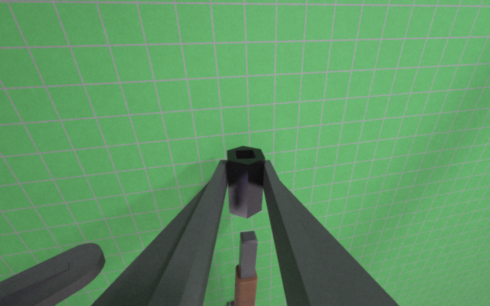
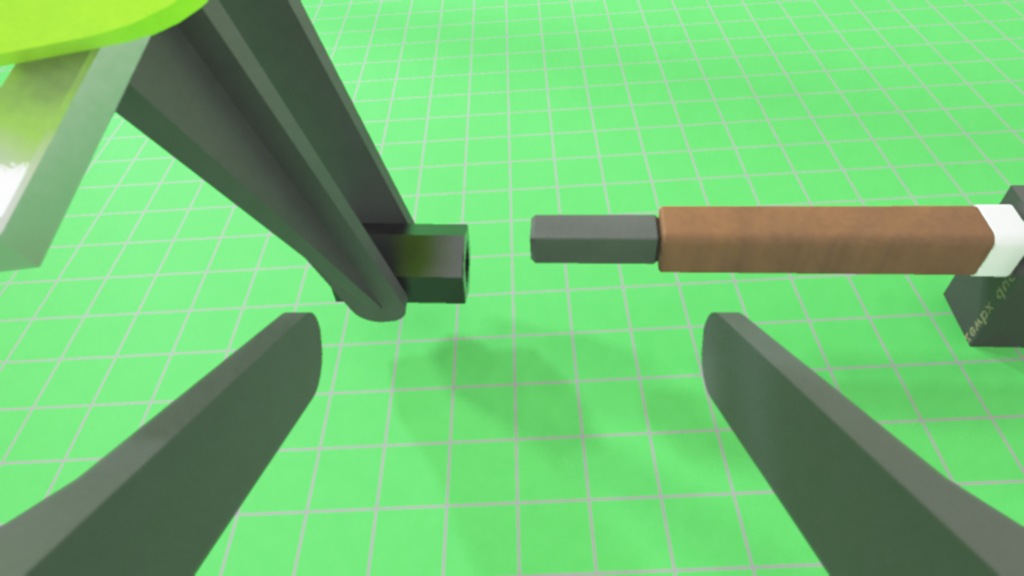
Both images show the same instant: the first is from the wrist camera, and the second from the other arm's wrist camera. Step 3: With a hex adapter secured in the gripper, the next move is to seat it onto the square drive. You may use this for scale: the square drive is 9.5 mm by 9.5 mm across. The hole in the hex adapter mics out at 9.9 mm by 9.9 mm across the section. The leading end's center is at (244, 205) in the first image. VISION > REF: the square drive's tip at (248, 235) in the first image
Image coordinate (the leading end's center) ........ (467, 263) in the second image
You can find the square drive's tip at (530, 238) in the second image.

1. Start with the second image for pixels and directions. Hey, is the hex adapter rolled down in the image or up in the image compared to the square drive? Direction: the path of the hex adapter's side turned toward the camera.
Down
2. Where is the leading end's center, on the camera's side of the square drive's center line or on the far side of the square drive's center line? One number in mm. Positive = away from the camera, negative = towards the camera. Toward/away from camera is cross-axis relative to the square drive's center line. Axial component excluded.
3.5
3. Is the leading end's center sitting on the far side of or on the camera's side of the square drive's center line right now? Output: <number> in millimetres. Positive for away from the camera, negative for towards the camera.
3.5
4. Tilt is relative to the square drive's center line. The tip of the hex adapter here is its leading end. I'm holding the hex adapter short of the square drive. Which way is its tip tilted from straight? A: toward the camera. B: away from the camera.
B
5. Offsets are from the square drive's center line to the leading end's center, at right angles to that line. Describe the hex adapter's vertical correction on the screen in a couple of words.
Move it up
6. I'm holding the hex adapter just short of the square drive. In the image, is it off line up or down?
down
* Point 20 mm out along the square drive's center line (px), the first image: (250, 209)
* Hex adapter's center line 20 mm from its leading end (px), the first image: (244, 178)
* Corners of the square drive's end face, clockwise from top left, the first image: (241, 231), (253, 230), (256, 240), (243, 241)
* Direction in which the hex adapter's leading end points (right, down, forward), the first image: [-0.01, 0.90, 0.44]
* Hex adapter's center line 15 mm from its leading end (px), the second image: (412, 262)
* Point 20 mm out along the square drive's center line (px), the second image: (455, 238)
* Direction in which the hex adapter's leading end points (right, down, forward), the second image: [1.00, 0.02, -0.03]
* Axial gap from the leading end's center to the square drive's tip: 17.4 mm
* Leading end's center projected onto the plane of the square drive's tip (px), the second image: (531, 264)
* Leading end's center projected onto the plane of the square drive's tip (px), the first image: (243, 227)
